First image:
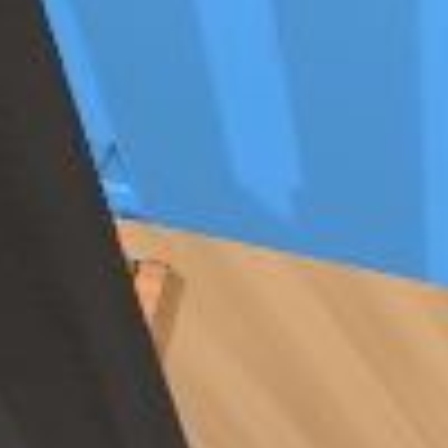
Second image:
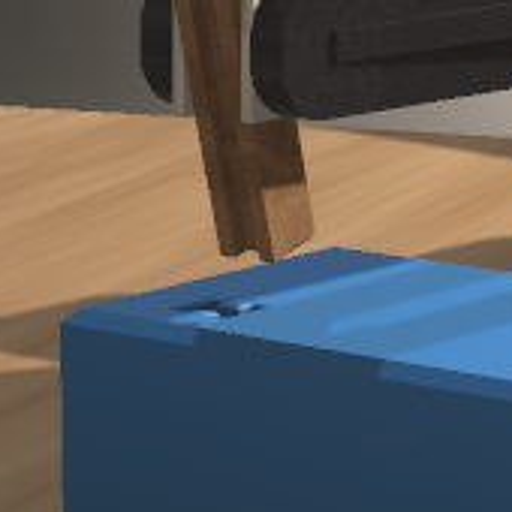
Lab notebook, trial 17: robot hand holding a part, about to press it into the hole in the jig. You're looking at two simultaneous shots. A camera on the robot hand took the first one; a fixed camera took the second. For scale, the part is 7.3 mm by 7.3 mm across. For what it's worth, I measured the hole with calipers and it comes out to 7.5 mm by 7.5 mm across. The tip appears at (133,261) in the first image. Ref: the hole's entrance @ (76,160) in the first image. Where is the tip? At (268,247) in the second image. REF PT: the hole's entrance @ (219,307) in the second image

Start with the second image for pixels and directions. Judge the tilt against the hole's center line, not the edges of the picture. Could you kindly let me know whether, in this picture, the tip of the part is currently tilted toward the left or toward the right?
The tip is tilted toward the right.

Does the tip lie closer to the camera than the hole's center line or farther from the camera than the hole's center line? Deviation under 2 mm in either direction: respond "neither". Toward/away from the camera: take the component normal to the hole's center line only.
Closer

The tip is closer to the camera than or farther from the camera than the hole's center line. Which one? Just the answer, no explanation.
Closer

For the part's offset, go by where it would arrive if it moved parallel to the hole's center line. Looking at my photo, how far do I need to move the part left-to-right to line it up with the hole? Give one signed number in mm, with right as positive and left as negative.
-5.2 mm

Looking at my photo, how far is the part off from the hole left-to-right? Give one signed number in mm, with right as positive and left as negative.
+5.2 mm

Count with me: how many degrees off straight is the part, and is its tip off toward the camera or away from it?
11 degrees, away from the camera.
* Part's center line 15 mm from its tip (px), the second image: (244,111)
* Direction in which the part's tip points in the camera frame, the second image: [0.19, 0.83, 0.53]
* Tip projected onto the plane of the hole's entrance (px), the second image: (267,317)
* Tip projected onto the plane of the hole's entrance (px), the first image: (161,180)
